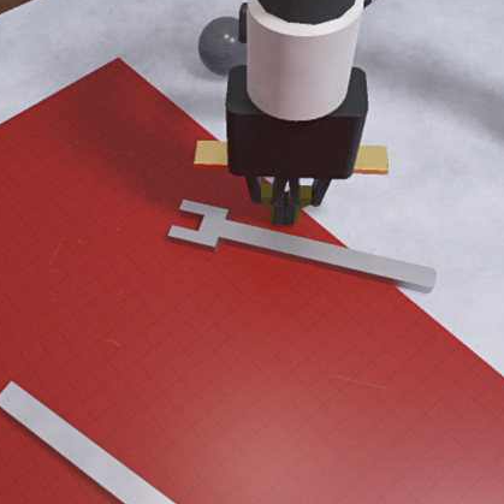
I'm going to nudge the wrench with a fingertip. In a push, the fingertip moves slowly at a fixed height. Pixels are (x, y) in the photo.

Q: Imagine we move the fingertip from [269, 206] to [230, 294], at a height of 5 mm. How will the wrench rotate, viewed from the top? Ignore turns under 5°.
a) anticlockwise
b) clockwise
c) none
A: a
